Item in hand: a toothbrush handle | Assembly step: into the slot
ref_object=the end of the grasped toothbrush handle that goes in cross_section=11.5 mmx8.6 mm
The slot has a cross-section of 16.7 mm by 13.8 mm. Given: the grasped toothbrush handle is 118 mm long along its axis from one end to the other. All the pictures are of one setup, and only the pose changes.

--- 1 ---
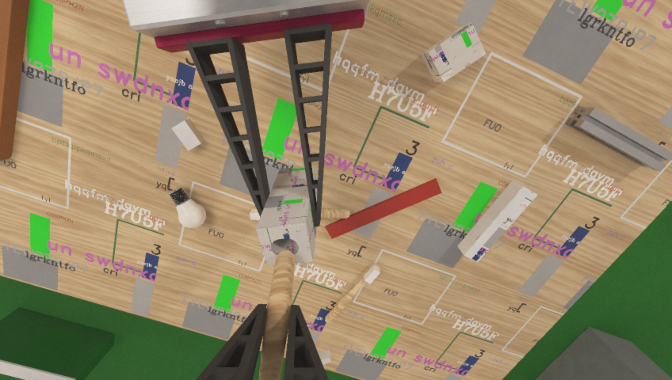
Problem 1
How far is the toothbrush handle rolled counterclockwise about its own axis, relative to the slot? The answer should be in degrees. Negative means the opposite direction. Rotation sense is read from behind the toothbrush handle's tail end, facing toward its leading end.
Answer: 0
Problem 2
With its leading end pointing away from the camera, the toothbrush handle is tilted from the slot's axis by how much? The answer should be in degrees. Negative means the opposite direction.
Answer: 1
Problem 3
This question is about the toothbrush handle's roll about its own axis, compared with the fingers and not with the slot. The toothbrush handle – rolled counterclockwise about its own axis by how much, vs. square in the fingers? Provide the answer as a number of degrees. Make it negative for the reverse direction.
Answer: 14
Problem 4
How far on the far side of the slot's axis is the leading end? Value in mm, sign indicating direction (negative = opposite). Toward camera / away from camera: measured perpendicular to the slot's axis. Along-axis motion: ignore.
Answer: 4
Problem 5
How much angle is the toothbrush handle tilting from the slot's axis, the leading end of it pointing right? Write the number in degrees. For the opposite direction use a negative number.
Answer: -3
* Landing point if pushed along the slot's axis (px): (286, 253)

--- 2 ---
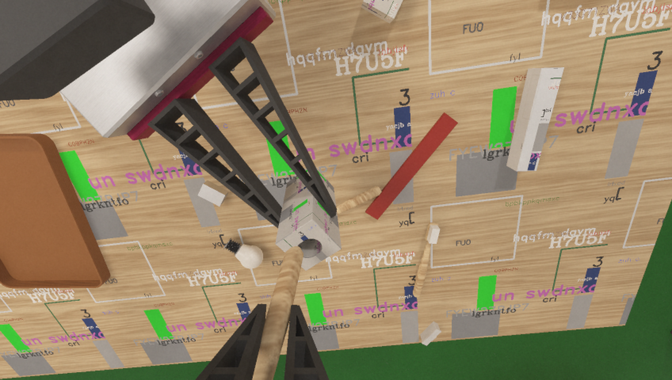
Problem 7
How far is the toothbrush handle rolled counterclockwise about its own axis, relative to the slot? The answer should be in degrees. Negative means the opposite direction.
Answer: -14
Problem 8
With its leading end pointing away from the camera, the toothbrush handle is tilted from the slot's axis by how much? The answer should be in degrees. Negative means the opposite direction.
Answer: -5
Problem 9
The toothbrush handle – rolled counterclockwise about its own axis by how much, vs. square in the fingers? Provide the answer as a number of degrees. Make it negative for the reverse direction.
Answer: 31
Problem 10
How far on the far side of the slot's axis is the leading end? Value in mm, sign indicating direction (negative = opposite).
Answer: -3
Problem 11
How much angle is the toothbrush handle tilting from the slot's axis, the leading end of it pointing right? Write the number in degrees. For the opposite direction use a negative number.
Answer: 7
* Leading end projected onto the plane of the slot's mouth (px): (295, 244)

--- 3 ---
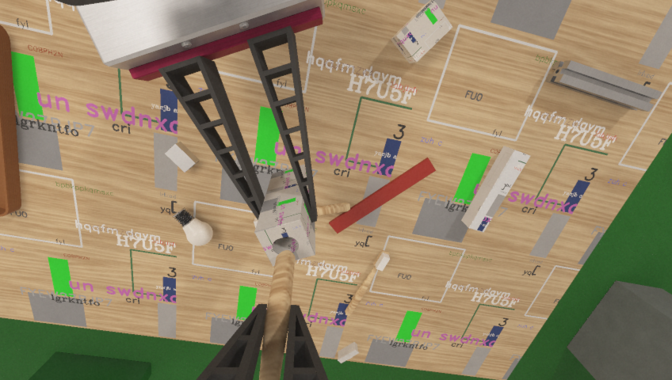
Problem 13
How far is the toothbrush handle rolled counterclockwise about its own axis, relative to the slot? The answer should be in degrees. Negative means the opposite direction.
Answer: 0
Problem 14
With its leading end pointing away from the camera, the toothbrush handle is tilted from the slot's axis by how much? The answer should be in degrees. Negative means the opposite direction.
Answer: 0
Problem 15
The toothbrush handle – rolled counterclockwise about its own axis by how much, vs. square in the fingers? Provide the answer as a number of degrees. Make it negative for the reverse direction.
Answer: 23
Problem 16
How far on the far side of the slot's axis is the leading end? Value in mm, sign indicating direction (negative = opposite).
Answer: 0
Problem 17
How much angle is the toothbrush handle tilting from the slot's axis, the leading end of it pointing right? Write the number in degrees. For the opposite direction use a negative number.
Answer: 0
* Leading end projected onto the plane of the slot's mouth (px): (287, 246)

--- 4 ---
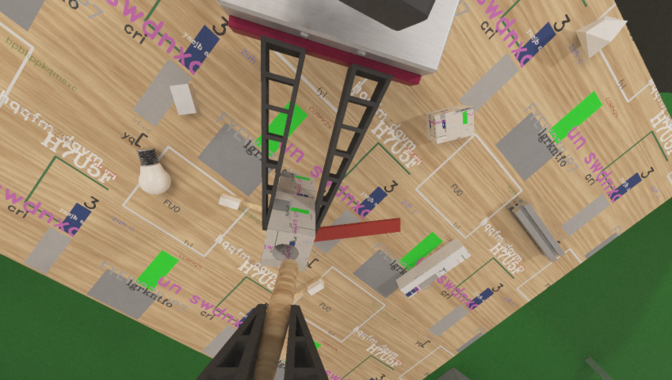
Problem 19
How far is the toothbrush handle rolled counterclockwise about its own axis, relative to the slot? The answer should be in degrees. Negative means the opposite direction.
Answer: -1
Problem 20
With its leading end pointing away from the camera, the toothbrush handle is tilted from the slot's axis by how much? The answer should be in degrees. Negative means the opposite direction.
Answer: 9
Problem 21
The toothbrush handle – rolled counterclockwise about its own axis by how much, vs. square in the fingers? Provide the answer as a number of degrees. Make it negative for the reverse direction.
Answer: -10
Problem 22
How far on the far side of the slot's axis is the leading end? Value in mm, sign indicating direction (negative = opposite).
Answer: 3
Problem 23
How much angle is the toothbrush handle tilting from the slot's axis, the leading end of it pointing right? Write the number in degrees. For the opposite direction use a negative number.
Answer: 4
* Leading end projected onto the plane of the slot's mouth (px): (291, 257)

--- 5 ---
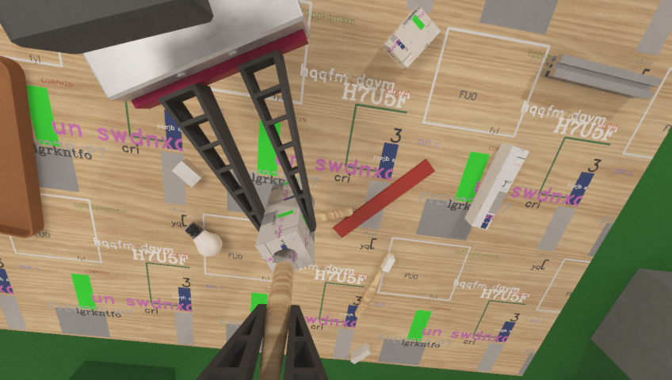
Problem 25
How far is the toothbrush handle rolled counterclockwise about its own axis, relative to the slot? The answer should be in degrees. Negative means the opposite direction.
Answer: -27
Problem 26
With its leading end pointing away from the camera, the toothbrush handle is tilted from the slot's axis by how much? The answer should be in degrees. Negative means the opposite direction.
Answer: 11
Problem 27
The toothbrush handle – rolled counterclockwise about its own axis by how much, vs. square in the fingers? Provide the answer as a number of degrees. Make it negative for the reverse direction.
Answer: 0
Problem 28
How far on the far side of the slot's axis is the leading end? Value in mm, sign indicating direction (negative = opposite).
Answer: -4
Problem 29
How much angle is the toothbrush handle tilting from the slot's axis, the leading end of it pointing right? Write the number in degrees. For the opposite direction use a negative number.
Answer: 0
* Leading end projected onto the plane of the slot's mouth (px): (286, 252)

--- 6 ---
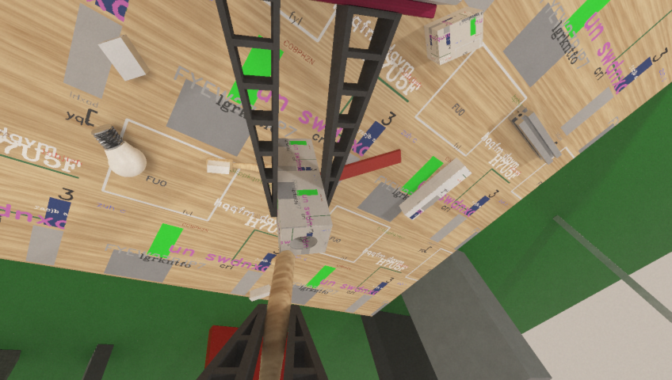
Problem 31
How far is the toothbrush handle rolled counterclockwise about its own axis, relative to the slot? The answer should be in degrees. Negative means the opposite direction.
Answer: 22
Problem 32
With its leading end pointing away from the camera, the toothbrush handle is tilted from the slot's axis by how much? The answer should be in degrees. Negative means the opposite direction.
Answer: 19
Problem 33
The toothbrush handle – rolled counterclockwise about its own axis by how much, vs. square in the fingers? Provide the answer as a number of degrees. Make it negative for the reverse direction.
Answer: 22
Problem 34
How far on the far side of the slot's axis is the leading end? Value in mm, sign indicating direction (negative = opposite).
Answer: 7
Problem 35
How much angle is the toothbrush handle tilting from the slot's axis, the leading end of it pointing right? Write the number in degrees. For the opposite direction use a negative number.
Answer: 8
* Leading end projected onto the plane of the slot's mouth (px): (286, 252)

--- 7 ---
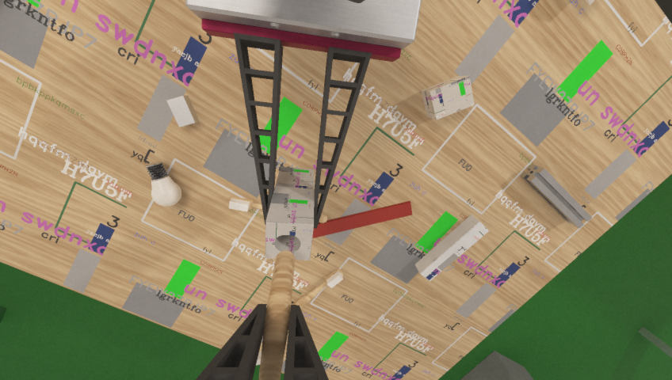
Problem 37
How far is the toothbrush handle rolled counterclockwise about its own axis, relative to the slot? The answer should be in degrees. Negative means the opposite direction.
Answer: 0
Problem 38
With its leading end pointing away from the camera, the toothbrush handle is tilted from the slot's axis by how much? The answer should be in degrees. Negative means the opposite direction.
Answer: 0
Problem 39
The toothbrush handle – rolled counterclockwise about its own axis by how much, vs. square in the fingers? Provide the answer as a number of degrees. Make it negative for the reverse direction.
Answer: 0
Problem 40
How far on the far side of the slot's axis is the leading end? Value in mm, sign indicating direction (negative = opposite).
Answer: 0
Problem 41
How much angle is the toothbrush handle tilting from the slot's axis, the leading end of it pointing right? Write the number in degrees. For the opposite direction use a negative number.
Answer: 0
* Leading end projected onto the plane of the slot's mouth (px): (287, 243)

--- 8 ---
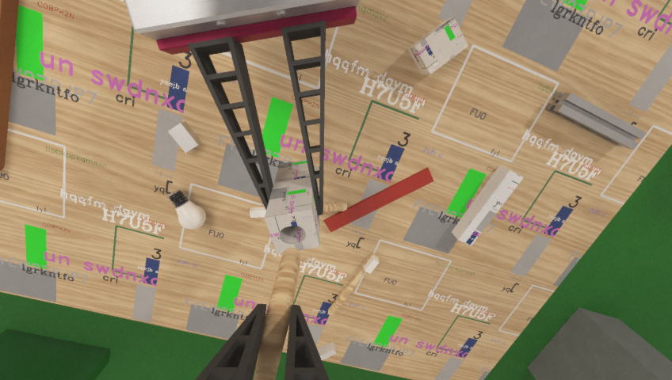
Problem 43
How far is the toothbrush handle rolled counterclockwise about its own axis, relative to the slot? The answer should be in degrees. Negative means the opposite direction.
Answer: -18
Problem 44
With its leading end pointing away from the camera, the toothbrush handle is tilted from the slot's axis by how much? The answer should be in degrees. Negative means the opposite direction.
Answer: -4
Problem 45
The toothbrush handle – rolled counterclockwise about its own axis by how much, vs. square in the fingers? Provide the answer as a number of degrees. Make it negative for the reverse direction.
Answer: -2
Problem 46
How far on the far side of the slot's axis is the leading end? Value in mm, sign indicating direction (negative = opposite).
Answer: 3
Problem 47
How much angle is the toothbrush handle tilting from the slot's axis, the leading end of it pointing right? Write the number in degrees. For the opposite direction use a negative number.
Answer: 5
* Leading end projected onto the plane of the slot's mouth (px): (294, 239)
